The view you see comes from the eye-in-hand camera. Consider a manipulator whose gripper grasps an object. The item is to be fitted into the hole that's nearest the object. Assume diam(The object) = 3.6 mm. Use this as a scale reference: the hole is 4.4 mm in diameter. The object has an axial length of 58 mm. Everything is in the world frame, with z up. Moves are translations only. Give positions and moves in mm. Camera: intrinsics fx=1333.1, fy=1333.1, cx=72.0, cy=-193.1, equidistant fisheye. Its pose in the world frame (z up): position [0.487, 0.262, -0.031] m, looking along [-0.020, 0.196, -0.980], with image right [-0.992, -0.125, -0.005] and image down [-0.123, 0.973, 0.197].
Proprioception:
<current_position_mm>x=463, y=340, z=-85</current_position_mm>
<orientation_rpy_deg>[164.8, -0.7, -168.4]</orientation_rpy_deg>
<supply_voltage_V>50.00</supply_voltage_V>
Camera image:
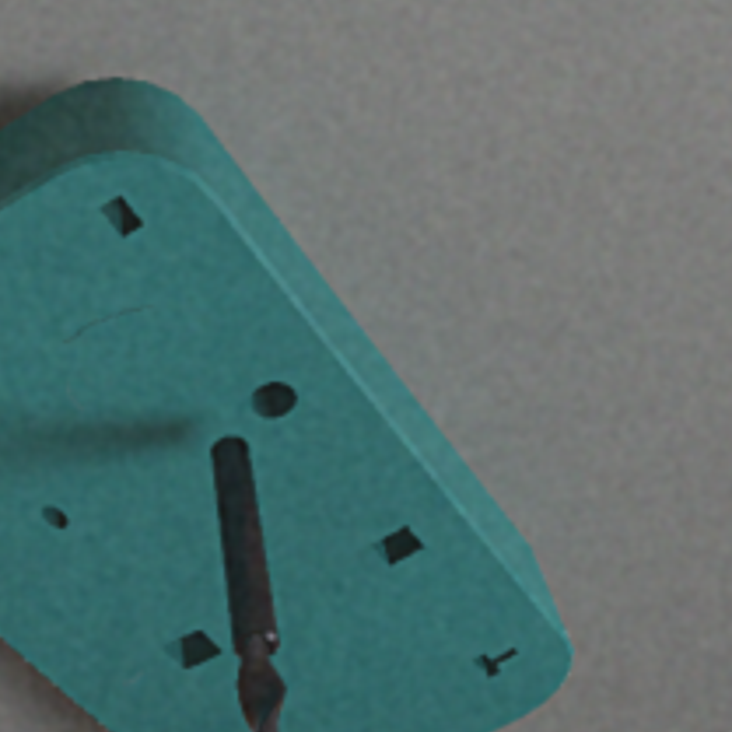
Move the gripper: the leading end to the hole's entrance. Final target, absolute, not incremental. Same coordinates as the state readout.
x=459, y=337, z=-88
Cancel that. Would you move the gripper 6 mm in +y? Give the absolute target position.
x=463, y=346, z=-85
